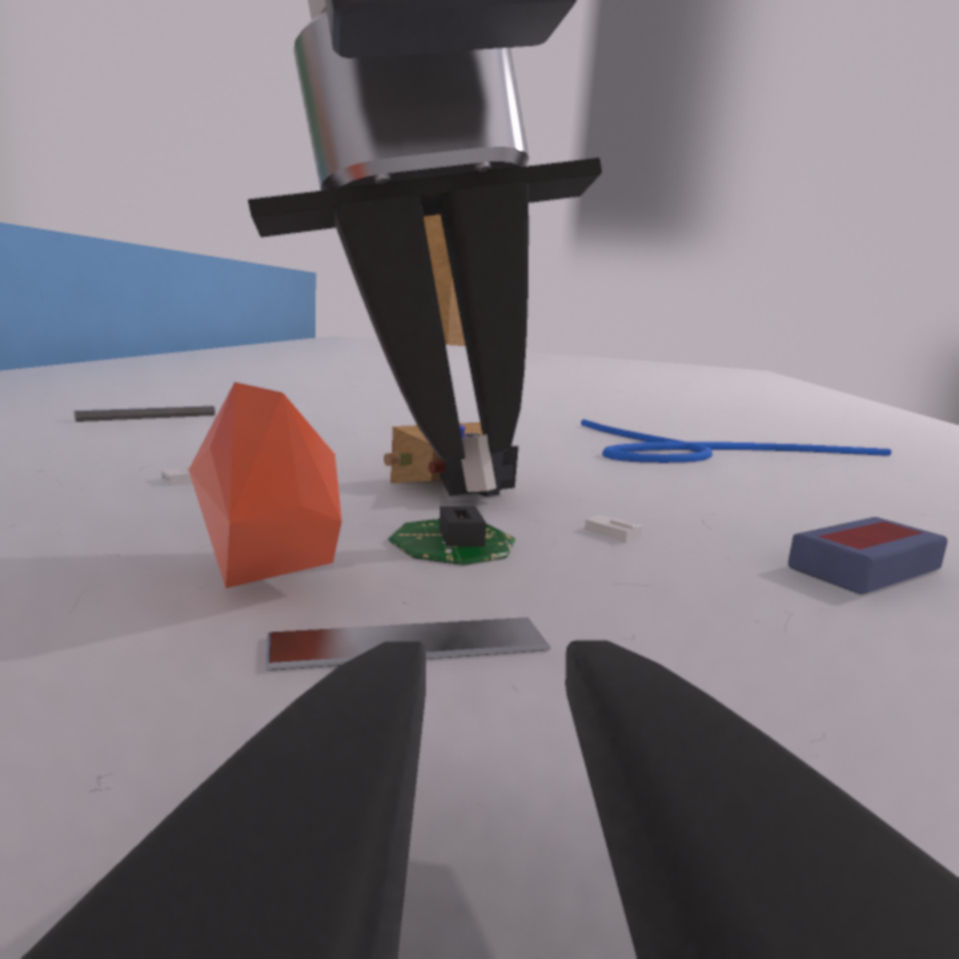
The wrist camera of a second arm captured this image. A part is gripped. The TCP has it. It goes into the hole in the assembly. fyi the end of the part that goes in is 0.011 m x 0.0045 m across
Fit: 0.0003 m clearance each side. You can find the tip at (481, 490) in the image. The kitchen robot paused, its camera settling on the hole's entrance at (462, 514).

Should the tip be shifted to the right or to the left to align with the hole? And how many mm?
6.4 mm left

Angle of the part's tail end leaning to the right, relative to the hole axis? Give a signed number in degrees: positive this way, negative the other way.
-14

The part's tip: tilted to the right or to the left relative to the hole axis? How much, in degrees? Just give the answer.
14° right

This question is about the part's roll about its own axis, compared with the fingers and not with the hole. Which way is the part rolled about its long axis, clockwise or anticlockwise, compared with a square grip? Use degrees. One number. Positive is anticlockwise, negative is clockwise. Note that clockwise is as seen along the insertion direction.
31

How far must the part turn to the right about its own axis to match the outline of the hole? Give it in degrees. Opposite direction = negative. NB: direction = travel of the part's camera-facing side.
-31

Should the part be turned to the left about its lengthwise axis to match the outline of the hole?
Yes

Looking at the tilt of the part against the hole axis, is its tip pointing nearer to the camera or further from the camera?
Nearer

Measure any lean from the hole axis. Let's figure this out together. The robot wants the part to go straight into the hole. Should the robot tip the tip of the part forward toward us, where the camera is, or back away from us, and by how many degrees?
Back away from us, 9 degrees.

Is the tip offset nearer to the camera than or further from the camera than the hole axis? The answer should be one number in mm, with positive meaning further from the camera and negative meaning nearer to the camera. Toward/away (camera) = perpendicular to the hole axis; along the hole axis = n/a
-0.9

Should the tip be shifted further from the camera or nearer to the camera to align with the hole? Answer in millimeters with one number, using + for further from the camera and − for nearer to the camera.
0.9

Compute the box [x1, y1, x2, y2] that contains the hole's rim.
[453, 509, 472, 519]

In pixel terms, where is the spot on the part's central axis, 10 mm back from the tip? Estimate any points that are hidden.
(476, 463)

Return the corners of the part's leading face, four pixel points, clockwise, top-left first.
(467, 492), (476, 489), (496, 488), (487, 490)

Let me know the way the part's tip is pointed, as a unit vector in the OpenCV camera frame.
[0.18, 0.98, 0.09]

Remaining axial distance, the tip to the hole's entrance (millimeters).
10.0 mm

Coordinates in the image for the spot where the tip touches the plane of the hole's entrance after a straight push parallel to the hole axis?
(479, 516)

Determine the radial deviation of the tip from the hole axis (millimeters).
6.5
